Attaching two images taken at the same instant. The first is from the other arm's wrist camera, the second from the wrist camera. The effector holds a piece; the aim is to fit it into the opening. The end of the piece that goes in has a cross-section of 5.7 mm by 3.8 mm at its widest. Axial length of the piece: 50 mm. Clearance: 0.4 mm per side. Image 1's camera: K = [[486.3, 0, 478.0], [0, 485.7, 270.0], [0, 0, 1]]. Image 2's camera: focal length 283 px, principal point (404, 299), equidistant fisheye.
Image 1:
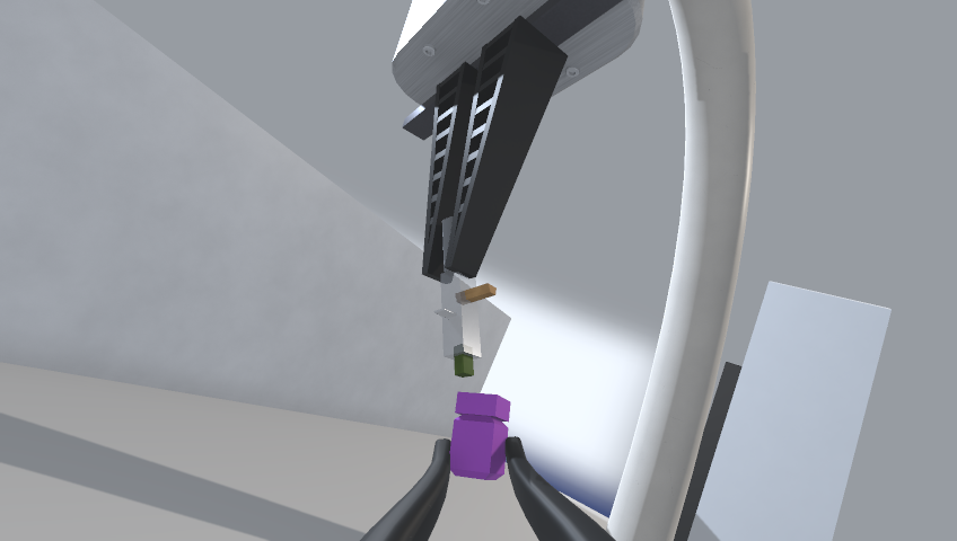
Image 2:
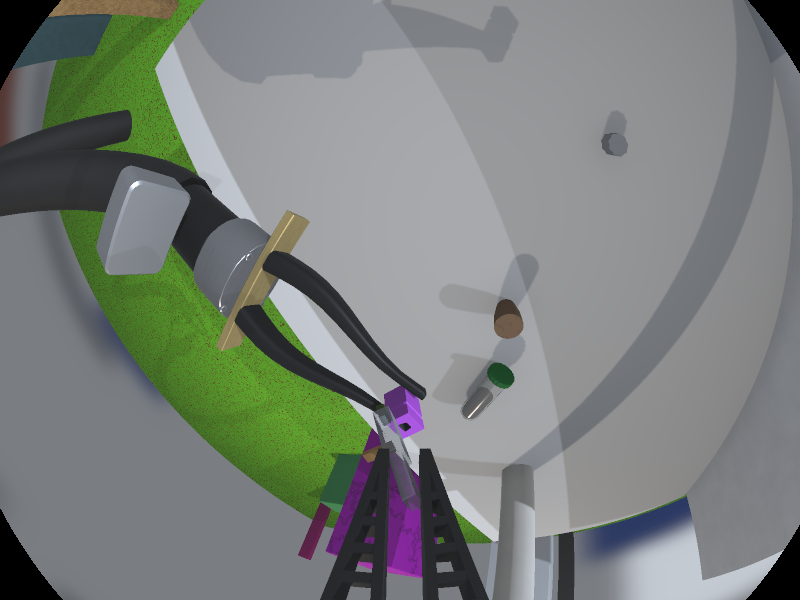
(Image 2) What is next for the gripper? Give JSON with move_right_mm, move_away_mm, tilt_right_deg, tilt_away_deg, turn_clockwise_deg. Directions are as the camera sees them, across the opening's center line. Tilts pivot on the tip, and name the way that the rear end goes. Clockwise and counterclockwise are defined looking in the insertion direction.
{"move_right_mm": 10.1, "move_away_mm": 16.9, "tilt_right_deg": -10, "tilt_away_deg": 5, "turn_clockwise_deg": -14}
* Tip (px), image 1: (463, 375)
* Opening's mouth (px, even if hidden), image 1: (484, 396)
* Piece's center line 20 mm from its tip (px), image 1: (460, 310)
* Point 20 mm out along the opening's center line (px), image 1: (491, 335)
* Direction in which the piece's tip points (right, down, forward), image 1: [0.07, 0.90, -0.43]
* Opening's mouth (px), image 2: (405, 426)
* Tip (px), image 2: (381, 408)
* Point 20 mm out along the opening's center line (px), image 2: (409, 459)
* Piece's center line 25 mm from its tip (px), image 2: (394, 448)
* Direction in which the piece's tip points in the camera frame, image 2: [-0.25, -0.28, 0.93]
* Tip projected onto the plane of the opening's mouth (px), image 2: (381, 403)
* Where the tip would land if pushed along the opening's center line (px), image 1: (462, 386)
